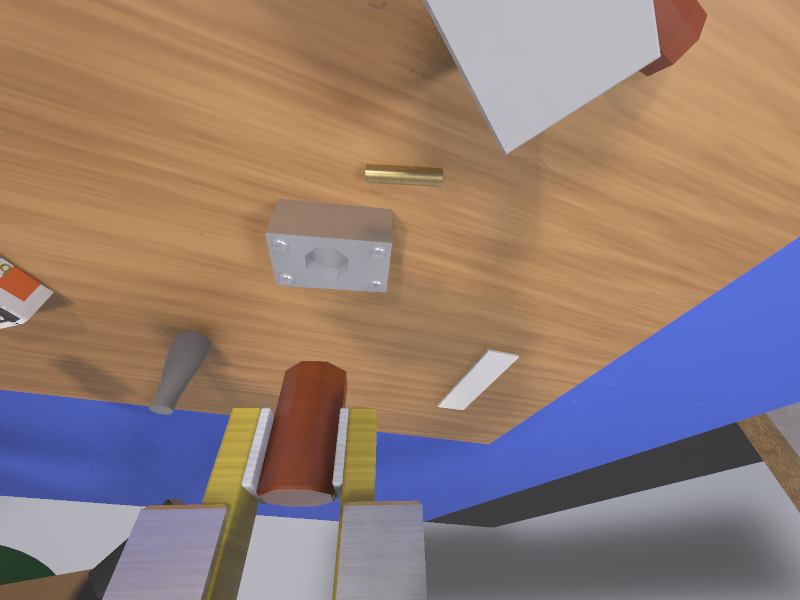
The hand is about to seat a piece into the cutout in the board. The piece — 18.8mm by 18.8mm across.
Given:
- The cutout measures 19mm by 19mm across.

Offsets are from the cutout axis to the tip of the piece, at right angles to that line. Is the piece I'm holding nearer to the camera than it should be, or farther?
It's nearer than it should be.

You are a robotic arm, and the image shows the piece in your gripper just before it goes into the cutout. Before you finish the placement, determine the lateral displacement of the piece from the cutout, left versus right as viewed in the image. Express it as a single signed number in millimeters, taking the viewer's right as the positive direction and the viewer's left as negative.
+3.8 mm

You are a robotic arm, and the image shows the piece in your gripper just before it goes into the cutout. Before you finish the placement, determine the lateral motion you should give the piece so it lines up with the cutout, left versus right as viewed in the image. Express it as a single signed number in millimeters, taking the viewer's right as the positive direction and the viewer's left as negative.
-3.8 mm
